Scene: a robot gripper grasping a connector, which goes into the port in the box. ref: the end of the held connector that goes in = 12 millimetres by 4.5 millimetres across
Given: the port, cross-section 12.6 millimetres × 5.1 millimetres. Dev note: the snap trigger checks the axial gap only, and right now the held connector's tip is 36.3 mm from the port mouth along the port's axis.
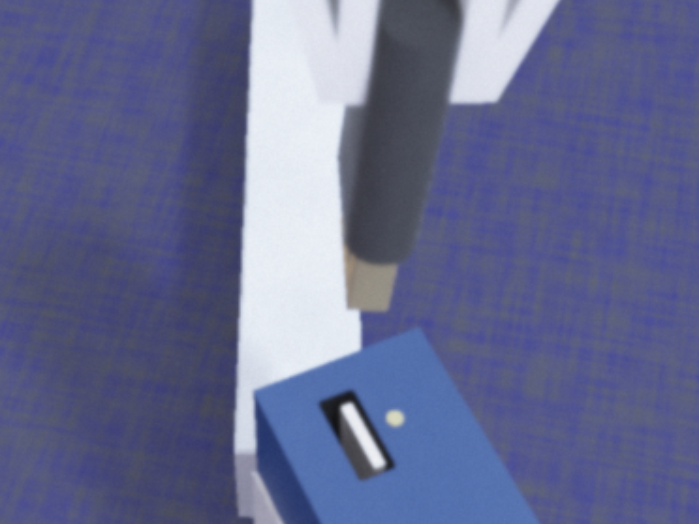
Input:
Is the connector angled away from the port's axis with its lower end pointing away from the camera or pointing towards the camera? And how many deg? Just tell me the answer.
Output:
2° away
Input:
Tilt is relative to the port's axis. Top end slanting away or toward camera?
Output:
toward
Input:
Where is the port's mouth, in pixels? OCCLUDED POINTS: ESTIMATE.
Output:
x=356, y=434
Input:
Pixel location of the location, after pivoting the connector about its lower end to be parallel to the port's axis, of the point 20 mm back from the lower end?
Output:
x=368, y=143
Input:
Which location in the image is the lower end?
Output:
x=363, y=265
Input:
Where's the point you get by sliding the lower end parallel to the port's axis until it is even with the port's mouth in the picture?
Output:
x=355, y=440
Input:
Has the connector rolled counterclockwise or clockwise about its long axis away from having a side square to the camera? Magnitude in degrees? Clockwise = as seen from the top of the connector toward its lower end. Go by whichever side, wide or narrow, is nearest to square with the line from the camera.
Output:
13° counterclockwise
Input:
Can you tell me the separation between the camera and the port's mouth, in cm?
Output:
20.9 cm
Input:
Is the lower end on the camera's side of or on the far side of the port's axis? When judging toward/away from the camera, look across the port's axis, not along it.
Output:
camera's side
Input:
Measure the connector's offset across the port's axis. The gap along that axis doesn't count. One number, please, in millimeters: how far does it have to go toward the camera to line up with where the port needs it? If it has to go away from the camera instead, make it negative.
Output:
-0.8 mm
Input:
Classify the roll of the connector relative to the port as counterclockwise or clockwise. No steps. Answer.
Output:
clockwise
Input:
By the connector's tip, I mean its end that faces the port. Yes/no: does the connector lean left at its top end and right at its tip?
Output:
no
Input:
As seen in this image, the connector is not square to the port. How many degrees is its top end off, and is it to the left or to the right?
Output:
5 degrees, to the right
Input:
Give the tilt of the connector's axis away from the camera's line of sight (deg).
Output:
35
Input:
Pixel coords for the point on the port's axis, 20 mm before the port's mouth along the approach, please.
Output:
x=360, y=344
